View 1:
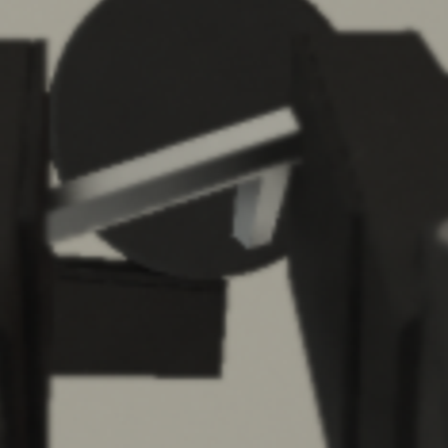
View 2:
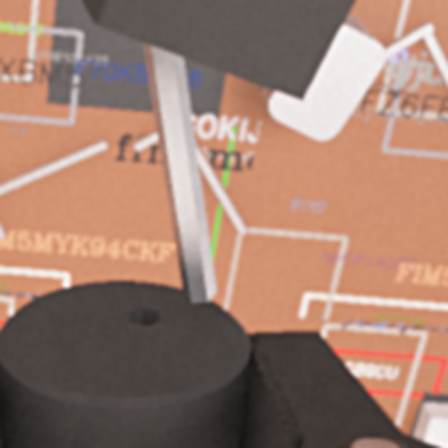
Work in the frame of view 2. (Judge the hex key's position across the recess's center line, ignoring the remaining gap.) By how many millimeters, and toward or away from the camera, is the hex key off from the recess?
2 mm away from the camera.

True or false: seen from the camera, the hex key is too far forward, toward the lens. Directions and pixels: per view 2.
False

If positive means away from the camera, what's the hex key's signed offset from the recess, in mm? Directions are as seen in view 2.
+2 mm

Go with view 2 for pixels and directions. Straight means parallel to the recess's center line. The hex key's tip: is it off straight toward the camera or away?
Away, by 5°.

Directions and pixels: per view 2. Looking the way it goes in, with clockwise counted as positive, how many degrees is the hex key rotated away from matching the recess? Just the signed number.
-17

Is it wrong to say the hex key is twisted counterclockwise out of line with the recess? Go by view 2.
No

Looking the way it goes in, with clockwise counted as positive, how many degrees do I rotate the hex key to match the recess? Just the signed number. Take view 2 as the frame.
+17

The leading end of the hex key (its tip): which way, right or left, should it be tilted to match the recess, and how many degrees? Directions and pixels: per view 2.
Left, 10°

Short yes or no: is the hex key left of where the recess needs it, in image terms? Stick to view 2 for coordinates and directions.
No

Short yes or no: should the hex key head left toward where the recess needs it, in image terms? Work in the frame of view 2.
Yes

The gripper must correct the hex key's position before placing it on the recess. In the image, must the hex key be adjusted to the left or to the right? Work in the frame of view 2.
To the left
